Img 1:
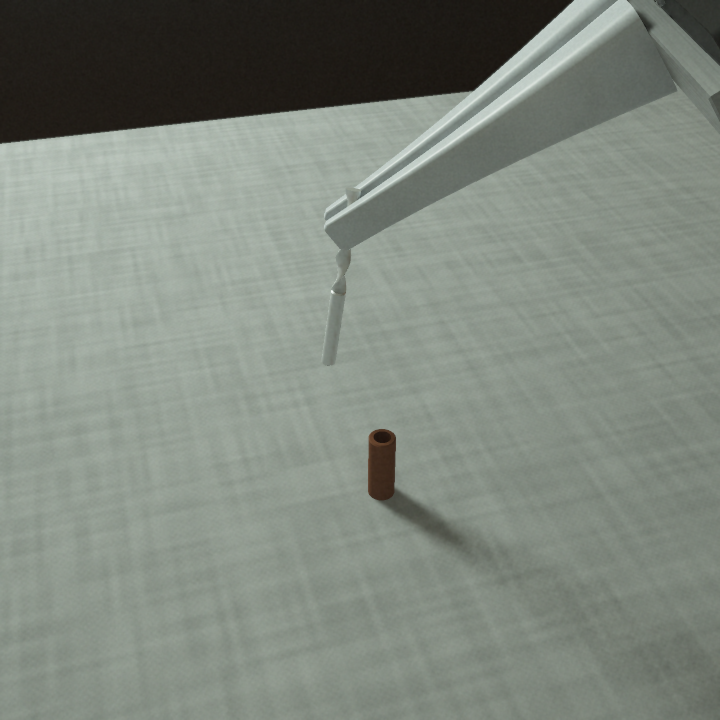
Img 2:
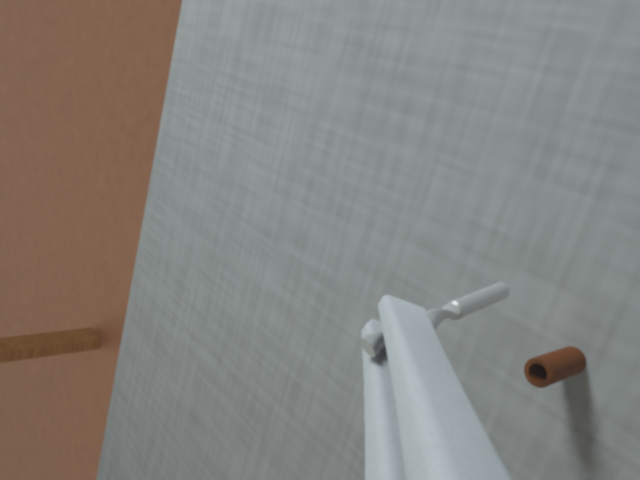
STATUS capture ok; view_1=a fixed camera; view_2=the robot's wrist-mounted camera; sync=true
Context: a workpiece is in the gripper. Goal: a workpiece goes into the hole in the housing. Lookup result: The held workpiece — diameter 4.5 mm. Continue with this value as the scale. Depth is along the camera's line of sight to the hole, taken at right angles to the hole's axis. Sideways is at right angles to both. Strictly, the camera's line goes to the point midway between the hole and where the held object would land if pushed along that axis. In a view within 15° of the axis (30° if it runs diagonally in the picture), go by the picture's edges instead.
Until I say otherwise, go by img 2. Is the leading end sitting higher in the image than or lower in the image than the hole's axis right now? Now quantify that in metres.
higher, 0.0238 m

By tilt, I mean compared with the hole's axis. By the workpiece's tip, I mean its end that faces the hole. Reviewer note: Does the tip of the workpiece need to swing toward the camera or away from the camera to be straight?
The tip needs to swing 3° toward the camera.
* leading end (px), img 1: (328, 362)
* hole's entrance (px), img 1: (382, 437)
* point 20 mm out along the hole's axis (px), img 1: (383, 386)
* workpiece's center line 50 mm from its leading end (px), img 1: (348, 225)
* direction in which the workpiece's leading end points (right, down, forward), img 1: [-0.13, 0.78, 0.61]
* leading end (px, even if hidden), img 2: (502, 290)
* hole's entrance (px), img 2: (537, 372)
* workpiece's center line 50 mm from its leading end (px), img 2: (399, 333)
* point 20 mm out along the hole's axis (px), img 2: (502, 385)
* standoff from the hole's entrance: 0.0157 m
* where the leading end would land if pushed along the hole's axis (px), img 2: (529, 286)
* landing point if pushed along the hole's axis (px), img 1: (329, 400)

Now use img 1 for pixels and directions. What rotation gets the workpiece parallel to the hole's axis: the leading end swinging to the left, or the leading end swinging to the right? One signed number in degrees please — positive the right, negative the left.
+8

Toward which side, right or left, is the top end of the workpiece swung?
right

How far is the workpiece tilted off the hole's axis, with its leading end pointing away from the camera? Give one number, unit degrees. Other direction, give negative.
+1

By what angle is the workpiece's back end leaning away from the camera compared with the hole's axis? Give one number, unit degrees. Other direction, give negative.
-1
